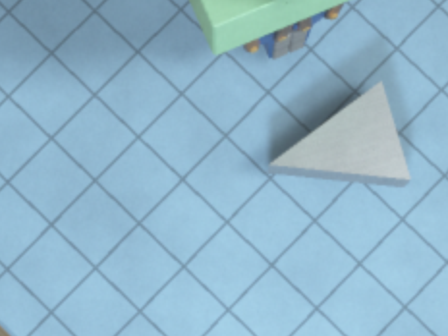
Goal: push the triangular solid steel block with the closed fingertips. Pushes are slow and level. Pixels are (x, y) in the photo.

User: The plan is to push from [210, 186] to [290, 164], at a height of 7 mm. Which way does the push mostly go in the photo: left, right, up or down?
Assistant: right

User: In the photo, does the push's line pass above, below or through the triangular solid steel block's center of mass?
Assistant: Through it

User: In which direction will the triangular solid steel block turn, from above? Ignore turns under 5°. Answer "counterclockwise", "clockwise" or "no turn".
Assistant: no turn
